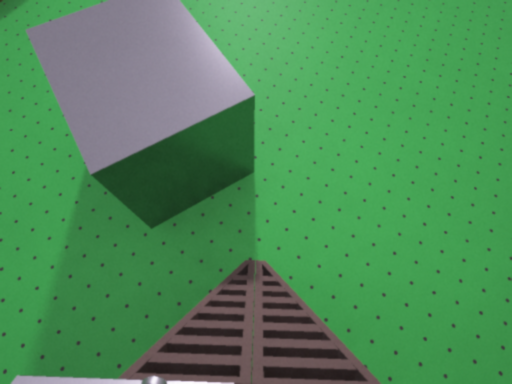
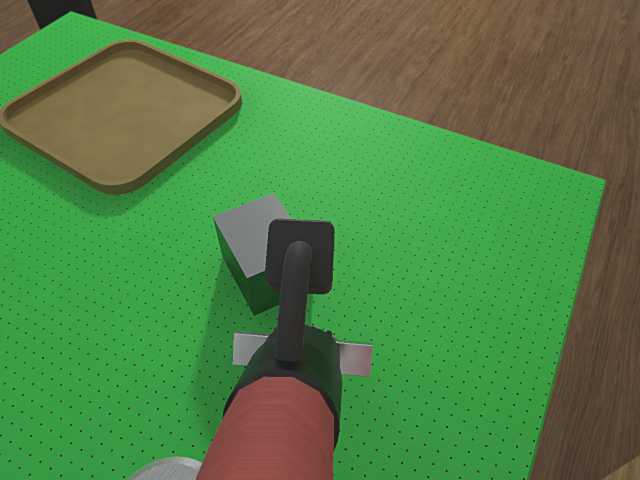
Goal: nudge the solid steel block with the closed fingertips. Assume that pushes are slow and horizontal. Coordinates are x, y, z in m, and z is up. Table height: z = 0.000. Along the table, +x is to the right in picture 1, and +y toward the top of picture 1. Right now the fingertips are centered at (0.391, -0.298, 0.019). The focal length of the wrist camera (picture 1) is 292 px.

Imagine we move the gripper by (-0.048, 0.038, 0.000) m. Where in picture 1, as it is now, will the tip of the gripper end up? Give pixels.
(142, 177)

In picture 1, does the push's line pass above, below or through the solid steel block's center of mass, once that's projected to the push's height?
Below it

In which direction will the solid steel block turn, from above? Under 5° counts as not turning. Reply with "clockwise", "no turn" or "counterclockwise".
clockwise
